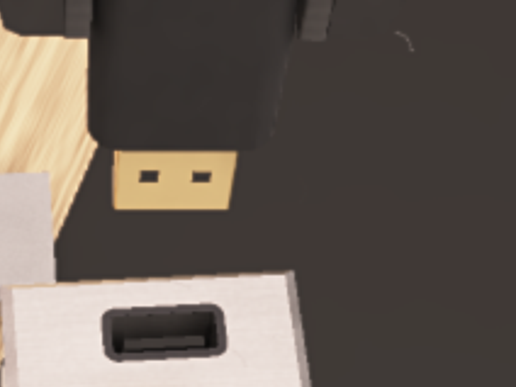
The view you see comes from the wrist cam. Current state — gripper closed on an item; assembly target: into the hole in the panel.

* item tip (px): (170, 192)
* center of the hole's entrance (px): (164, 332)
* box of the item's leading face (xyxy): [113, 174, 228, 211]
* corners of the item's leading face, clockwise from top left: (113, 174), (227, 175), (228, 211), (113, 210)
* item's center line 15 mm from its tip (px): (181, 96)
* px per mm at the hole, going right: 8.4
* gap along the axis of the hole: 26.2 mm
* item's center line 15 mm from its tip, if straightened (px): (181, 96)
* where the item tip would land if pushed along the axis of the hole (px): (155, 326)
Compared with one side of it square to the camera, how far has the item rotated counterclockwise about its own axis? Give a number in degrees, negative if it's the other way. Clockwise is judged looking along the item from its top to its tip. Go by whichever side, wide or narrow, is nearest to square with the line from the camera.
+7
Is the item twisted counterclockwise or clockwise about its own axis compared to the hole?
clockwise
